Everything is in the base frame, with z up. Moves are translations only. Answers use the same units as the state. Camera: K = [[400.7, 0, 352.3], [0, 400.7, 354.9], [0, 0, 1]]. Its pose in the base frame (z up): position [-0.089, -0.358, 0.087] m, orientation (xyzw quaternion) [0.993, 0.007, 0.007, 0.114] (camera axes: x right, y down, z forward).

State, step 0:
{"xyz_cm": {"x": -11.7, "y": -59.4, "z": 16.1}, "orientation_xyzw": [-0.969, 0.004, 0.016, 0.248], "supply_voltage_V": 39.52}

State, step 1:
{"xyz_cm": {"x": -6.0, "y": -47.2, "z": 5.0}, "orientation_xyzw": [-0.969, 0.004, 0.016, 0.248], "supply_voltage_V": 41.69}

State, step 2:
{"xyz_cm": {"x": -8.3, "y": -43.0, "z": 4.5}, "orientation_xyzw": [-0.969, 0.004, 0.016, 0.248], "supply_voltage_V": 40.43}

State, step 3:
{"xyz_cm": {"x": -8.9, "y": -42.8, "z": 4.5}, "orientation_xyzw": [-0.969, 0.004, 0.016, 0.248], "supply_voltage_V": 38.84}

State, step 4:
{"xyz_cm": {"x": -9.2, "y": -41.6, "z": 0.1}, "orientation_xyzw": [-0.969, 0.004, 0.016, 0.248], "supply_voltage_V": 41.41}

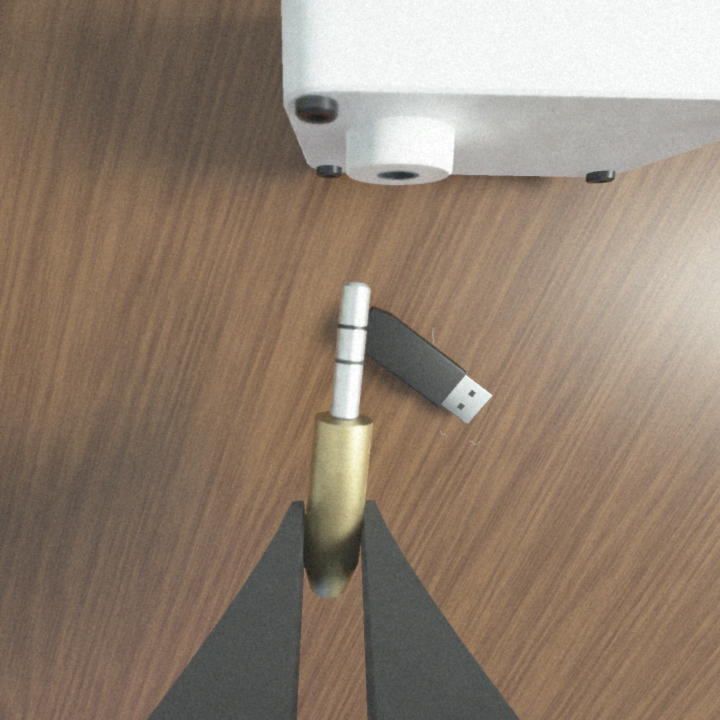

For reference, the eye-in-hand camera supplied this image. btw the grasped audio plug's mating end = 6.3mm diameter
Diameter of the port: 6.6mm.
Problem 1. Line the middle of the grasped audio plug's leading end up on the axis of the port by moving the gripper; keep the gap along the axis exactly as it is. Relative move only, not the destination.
{"x": 0.8, "y": 0.0, "z": 0.4}
